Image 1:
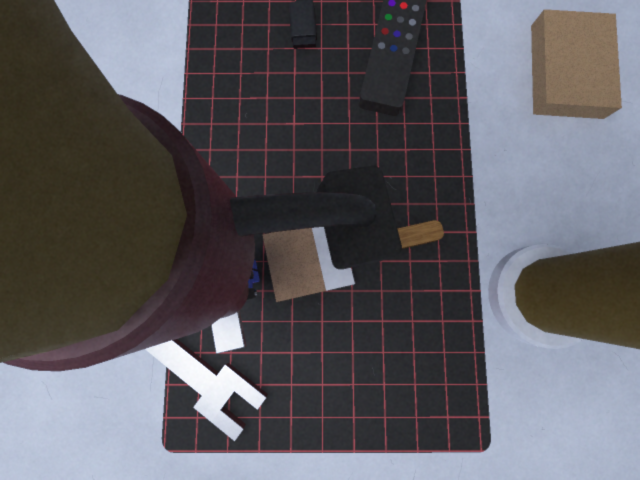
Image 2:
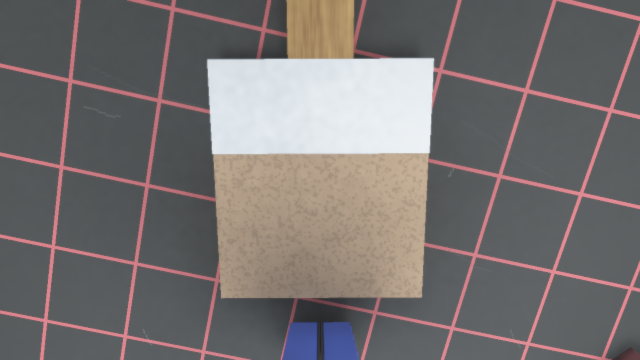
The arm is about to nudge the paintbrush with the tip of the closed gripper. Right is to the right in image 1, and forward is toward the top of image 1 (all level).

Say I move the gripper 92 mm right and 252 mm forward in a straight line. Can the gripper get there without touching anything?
No
